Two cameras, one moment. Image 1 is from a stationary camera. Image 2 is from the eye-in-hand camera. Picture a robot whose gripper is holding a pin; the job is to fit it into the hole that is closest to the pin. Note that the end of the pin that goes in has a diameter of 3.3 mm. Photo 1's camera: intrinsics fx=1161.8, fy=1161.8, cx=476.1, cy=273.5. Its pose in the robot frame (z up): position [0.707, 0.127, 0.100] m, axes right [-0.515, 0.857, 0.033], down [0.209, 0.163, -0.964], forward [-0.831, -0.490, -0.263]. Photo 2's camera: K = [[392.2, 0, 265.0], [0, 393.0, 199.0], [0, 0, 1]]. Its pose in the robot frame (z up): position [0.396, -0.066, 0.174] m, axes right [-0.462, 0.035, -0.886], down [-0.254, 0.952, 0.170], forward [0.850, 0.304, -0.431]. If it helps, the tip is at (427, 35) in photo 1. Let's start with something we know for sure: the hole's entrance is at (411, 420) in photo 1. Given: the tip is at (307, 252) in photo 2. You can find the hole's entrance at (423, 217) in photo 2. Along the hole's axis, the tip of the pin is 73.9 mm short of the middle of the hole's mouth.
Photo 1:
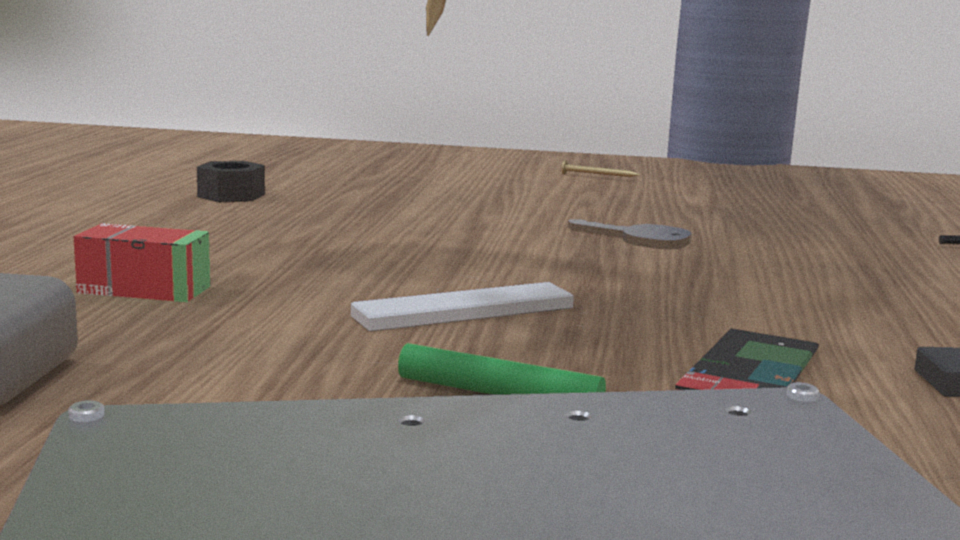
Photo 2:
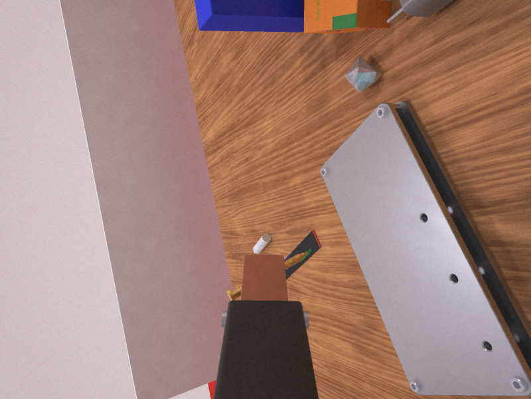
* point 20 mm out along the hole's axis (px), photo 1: (413, 323)
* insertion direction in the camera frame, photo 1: [-0.03, 0.96, 0.26]
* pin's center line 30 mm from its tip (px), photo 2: (249, 286)
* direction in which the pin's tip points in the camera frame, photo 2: [0.85, -0.44, 0.28]
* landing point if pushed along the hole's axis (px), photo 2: (425, 220)
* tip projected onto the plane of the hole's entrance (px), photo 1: (419, 419)
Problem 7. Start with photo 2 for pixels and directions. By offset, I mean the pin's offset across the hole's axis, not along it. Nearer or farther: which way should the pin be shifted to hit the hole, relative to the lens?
Farther
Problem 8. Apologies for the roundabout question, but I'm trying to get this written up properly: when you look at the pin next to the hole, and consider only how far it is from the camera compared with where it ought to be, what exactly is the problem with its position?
It's too close to the camera
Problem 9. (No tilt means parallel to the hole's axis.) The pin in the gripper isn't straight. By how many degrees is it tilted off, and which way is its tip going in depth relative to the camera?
11°, tip toward the camera
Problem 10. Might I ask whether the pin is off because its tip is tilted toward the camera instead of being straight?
Yes
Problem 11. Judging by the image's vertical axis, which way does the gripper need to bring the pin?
Up
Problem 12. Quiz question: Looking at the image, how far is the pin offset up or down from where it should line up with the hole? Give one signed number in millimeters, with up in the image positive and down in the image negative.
-1 mm
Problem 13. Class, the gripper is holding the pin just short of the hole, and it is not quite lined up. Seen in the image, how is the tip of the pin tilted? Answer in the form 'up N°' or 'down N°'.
up 14°
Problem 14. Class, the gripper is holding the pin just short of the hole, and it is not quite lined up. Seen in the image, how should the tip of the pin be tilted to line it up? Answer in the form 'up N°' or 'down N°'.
down 14°
